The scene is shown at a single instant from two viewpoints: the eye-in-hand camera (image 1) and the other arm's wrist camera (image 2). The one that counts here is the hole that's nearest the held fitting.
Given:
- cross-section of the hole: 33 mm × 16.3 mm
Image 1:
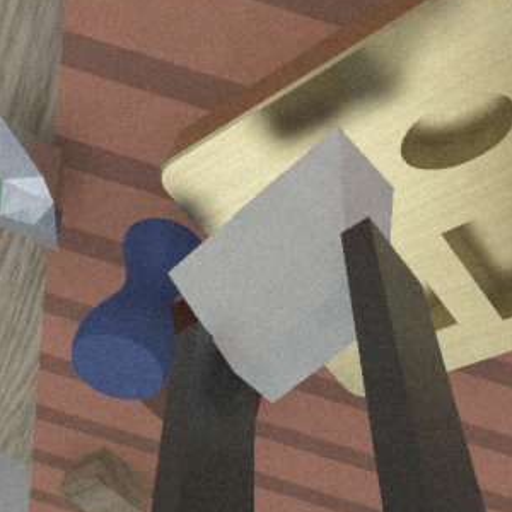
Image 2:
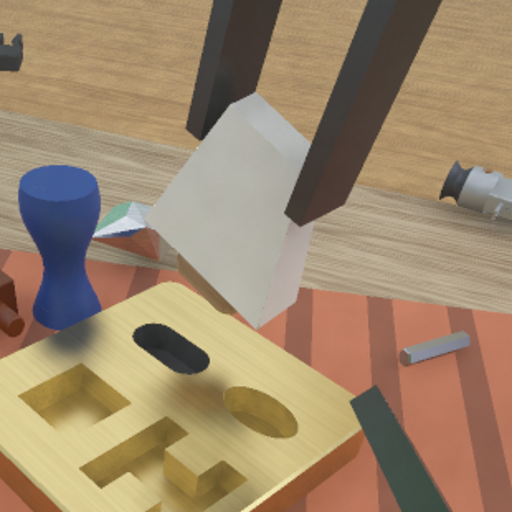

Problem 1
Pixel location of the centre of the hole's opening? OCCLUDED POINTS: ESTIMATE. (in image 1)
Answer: (311,206)
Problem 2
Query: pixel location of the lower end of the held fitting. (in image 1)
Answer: (272,210)
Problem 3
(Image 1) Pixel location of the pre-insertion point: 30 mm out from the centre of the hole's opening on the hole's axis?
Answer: (294,278)
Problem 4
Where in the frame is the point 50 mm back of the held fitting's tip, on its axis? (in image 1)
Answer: (303,324)
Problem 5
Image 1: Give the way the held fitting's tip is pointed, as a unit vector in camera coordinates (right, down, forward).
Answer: [-0.07, -0.54, 0.84]
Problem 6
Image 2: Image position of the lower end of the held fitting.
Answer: (209,284)
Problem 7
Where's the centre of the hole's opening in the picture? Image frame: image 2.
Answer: (170,347)
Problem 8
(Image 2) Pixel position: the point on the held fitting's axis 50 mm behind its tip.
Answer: (268,156)
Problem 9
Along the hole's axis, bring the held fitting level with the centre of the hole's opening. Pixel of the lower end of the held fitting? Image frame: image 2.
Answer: (203,335)
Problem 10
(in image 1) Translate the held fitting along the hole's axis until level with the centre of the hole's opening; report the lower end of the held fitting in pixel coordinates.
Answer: (286,164)
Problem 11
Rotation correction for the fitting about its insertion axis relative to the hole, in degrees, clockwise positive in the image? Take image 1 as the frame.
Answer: +5
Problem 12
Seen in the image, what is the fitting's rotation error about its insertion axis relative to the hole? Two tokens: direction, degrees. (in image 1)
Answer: anticlockwise 5
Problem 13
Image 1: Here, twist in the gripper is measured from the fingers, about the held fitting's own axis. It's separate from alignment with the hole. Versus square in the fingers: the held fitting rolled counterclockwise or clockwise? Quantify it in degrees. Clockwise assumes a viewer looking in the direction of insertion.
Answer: Counterclockwise, 5 degrees
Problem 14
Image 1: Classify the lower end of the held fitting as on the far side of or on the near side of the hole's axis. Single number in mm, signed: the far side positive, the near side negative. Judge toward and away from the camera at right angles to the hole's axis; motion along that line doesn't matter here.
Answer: -11.2
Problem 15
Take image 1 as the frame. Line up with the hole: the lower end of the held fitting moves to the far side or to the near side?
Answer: Far side
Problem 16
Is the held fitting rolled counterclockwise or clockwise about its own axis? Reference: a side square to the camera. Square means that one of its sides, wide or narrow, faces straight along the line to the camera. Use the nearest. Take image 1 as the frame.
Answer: Counterclockwise
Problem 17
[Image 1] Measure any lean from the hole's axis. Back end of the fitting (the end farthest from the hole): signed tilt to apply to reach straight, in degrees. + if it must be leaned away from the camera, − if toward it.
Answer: 14°
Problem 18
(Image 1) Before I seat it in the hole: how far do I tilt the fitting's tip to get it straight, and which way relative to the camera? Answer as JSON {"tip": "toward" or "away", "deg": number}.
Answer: {"tip": "toward", "deg": 14}
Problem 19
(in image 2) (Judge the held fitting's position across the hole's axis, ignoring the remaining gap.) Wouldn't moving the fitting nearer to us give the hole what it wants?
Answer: Yes
